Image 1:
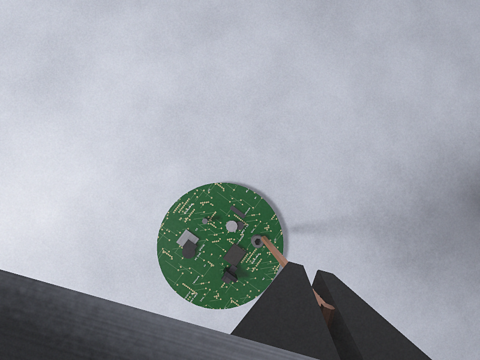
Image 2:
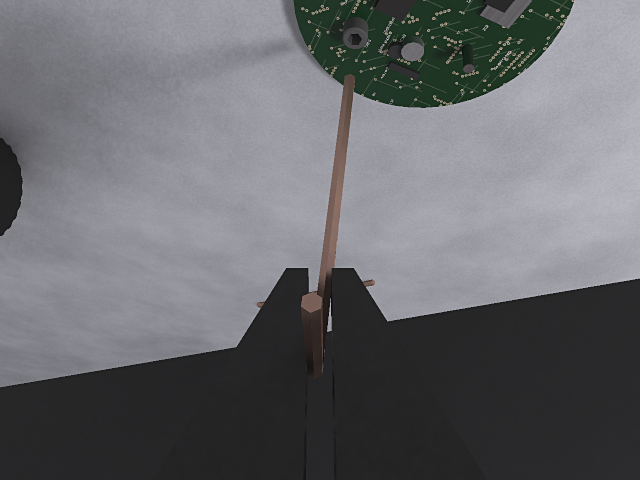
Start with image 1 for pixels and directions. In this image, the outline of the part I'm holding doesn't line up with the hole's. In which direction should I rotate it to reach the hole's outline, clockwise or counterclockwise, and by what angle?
Clockwise, 23°.
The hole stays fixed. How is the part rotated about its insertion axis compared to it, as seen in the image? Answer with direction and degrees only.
counterclockwise 23 degrees
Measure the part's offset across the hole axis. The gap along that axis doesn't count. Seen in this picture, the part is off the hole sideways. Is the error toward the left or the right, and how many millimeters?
Toward the right, 1.5 mm
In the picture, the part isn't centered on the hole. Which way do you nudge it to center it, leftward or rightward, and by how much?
Leftward, 1.5 mm
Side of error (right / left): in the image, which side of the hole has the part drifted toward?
Right
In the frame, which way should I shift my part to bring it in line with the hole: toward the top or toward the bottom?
bottom
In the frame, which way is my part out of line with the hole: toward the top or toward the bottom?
top
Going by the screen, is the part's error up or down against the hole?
The error is up on the screen.
